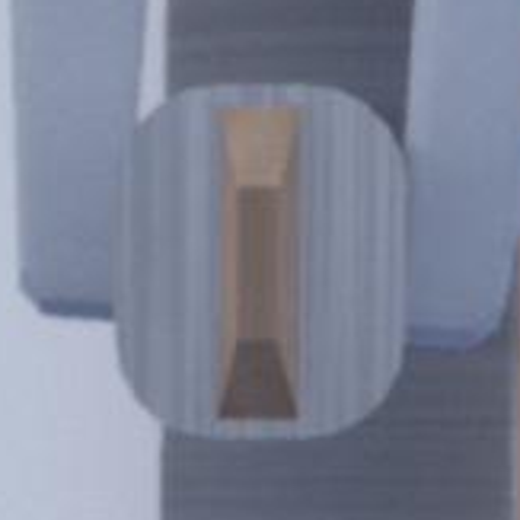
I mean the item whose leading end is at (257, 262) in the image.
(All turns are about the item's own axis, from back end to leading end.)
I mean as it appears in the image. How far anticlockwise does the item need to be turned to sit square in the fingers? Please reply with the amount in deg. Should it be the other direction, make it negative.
-4.4
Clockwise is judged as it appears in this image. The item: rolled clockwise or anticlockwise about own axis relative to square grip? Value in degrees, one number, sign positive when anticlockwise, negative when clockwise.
4.4
